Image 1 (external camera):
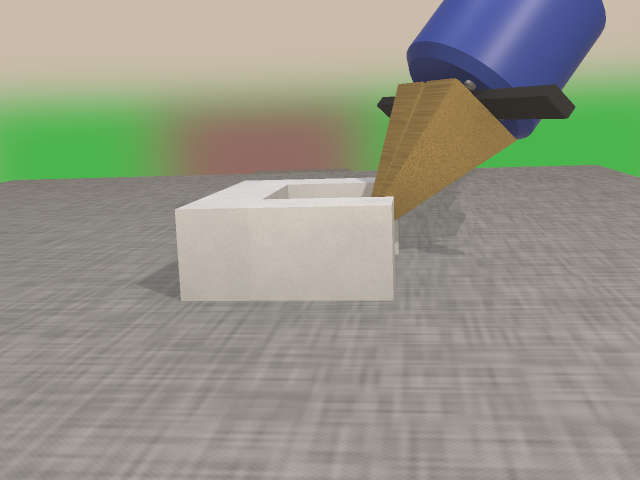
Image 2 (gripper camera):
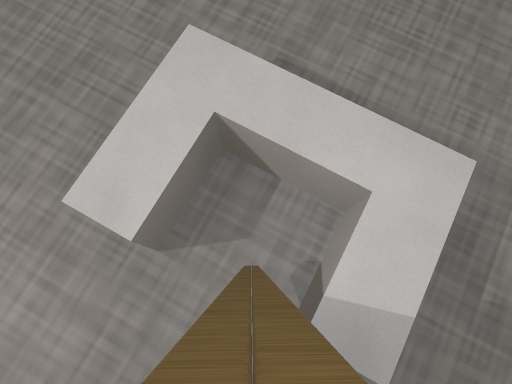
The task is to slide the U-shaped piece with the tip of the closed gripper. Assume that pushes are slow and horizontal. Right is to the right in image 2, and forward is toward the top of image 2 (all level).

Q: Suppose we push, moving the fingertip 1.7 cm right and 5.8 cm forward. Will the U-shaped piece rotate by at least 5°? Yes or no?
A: No

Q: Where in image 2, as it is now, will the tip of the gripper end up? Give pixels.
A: (297, 116)

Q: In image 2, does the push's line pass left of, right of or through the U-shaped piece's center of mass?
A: Through it
